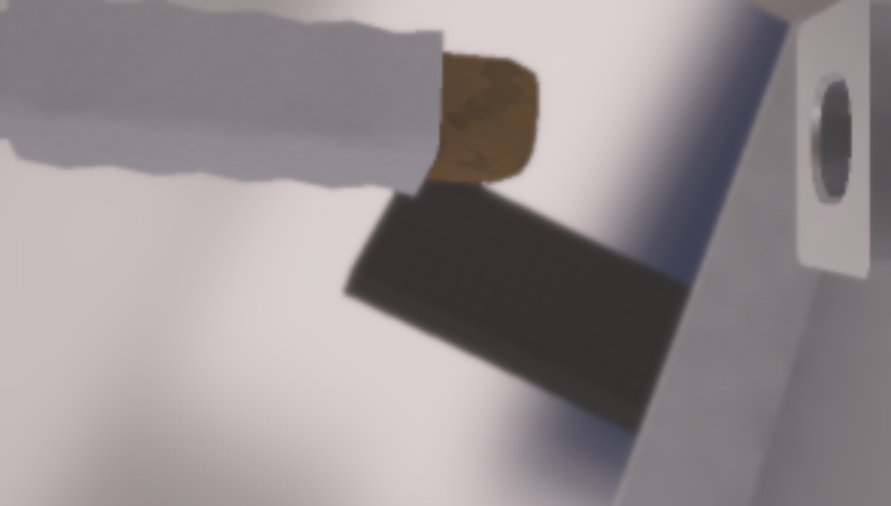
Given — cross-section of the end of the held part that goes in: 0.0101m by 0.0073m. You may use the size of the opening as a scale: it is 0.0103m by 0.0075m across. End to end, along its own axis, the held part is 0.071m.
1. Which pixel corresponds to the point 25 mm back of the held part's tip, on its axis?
[124, 88]

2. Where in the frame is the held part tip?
[525, 124]

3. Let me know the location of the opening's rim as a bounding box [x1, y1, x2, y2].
[812, 79, 849, 196]

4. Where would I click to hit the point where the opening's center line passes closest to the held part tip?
[526, 137]

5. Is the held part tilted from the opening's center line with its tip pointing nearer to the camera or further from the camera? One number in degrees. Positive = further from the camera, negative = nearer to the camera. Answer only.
9

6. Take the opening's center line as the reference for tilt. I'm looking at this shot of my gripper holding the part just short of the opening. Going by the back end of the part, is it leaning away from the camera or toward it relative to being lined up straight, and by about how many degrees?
Toward the camera, 9°

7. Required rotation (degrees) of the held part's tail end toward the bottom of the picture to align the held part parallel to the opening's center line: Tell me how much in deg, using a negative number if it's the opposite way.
5

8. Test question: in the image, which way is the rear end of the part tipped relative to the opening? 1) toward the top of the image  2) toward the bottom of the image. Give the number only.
1

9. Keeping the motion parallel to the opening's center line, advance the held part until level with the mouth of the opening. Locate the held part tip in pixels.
[819, 126]

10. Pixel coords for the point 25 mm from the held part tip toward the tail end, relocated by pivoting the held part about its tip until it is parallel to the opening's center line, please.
[134, 122]

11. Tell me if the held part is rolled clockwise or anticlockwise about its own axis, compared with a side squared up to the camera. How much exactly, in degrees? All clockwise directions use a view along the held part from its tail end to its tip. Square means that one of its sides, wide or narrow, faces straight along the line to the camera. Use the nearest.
anticlockwise, 18°

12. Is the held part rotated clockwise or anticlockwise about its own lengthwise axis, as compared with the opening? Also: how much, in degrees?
anticlockwise, 14°

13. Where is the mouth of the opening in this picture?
[829, 139]

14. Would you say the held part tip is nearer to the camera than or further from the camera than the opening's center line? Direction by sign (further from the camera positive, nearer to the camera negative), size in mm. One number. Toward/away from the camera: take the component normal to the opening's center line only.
3.1

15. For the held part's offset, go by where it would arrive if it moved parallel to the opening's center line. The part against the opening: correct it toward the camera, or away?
toward the camera

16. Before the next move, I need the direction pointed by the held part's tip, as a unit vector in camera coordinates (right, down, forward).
[0.96, 0.08, 0.27]
